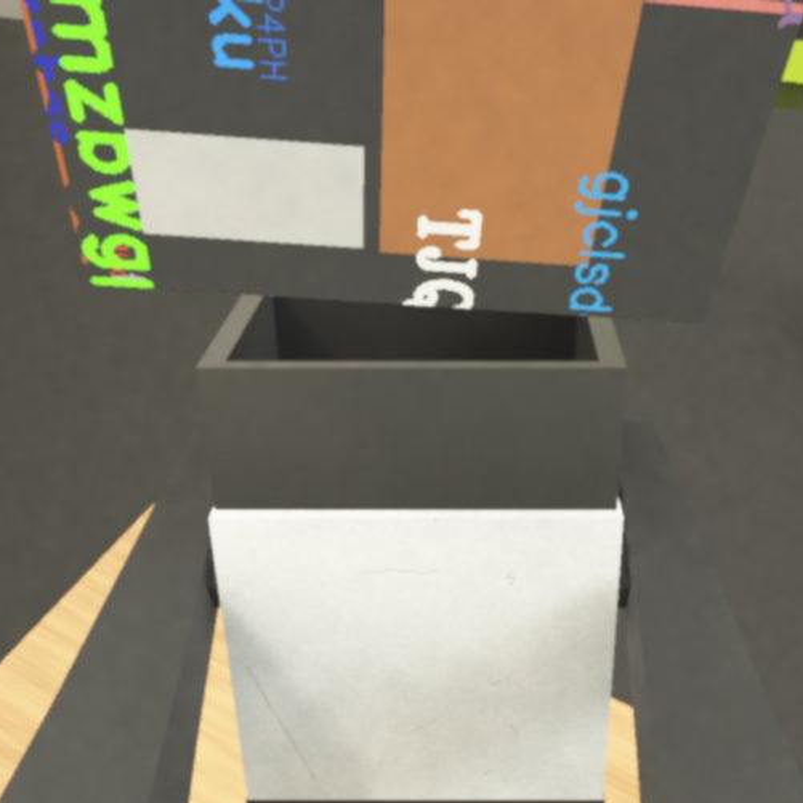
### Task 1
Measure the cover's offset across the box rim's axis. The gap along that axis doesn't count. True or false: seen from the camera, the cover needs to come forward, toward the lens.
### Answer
False
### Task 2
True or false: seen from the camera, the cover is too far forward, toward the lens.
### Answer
True
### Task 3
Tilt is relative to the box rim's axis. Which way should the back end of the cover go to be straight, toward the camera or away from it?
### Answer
Away from the camera, by 21°.
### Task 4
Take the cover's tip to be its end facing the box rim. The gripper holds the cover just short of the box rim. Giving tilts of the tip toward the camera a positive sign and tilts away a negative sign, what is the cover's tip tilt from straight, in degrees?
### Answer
-21°
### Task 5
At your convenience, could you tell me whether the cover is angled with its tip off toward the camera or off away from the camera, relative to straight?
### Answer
Away
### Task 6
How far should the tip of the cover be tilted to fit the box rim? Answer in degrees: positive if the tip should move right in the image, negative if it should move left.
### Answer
+4°
